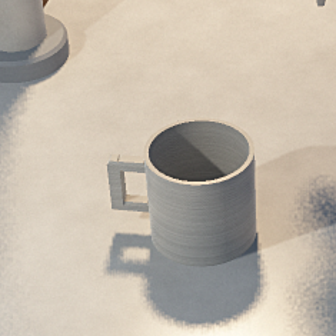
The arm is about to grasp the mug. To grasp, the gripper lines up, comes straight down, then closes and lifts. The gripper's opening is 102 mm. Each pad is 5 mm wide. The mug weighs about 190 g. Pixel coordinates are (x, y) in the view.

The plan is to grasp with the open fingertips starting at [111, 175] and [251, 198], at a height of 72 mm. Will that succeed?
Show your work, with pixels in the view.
Way in: clear.
The fingers overlap it by 3 mm from their tips.
They only catch its edge, so the first finger pushes it aside.
Answer: No
